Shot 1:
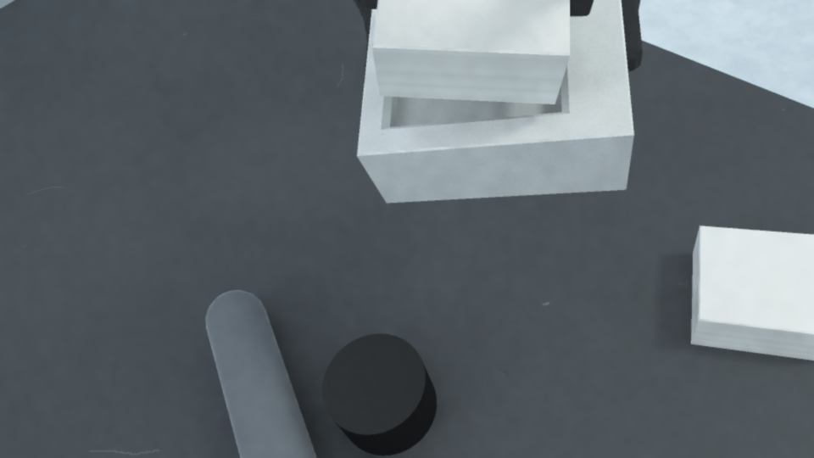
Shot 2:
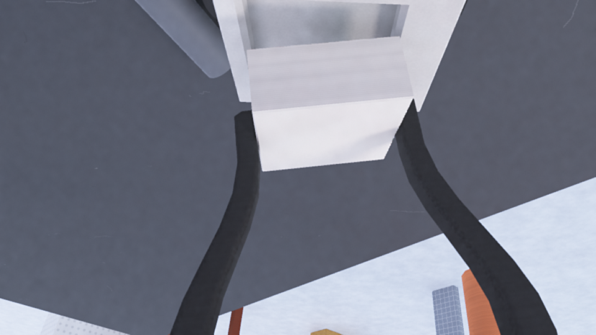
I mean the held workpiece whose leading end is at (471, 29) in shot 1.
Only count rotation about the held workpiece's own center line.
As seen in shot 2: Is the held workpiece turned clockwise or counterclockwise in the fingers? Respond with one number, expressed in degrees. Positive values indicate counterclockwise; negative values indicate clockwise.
0
